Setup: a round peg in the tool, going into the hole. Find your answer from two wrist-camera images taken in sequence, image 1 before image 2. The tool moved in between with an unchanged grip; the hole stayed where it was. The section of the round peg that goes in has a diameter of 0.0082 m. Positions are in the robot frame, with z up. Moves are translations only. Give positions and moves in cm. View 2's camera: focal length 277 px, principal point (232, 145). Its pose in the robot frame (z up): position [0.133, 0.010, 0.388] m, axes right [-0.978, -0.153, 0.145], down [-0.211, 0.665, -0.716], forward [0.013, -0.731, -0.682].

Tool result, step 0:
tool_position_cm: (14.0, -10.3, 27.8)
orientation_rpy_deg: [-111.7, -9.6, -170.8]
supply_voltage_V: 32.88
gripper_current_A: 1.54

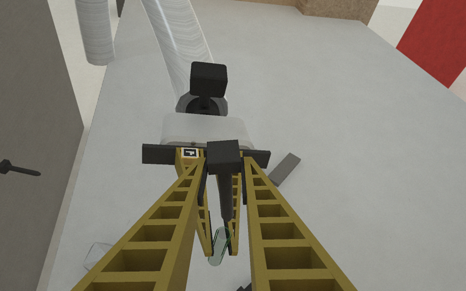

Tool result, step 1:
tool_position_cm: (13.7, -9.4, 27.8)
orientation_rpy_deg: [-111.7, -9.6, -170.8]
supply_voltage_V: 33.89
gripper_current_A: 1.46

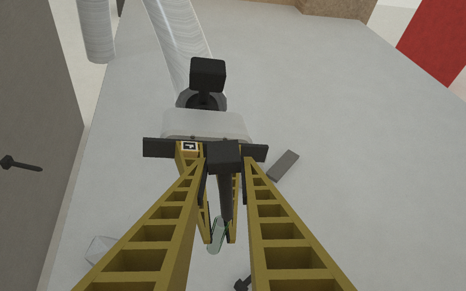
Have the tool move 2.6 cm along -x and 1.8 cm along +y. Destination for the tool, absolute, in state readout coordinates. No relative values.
(11.1, -7.6, 27.8)
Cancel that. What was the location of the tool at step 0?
(14.0, -10.3, 27.8)
